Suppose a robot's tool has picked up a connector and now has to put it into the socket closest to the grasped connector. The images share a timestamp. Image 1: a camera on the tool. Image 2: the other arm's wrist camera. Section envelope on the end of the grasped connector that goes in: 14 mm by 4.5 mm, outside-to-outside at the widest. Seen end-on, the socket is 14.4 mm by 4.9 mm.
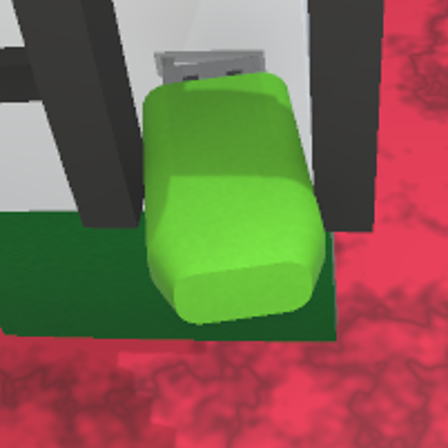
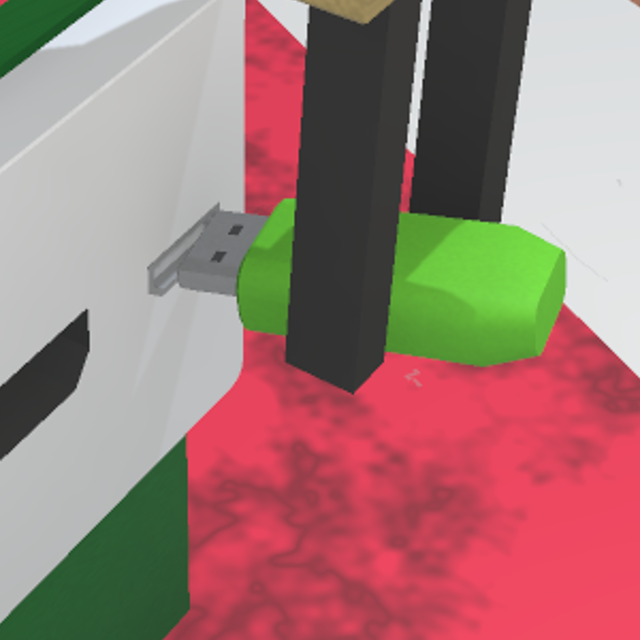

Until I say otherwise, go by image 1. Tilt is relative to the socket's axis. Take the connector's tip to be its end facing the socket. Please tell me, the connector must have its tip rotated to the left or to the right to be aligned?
To the right.
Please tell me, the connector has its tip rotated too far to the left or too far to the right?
Too far to the left.
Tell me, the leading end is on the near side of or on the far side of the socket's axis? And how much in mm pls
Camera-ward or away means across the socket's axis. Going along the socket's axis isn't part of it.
0.7 mm to the near side
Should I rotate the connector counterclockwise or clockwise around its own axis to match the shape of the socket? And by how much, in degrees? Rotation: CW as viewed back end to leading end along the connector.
1° counterclockwise
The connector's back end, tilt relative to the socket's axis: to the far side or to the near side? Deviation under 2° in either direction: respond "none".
near side
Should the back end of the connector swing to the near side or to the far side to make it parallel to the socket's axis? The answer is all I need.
far side
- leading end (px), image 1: (211, 73)
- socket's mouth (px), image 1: (210, 68)
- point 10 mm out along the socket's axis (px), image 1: (201, 114)
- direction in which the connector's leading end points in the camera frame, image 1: [-0.22, -0.67, 0.71]
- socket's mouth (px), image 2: (184, 254)
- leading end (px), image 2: (198, 253)
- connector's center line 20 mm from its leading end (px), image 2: (347, 273)
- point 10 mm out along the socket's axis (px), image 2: (249, 281)
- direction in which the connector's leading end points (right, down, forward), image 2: [-0.87, -0.09, 0.48]
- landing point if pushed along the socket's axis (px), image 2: (186, 248)
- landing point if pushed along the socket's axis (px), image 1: (213, 65)
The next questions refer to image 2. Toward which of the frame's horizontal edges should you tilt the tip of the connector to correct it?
Toward the top edge
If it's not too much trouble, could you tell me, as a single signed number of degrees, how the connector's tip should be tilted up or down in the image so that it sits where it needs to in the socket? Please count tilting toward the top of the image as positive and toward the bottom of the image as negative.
+14°
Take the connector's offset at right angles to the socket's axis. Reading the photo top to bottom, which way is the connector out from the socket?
Toward the top
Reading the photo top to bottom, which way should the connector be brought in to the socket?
Toward the bottom
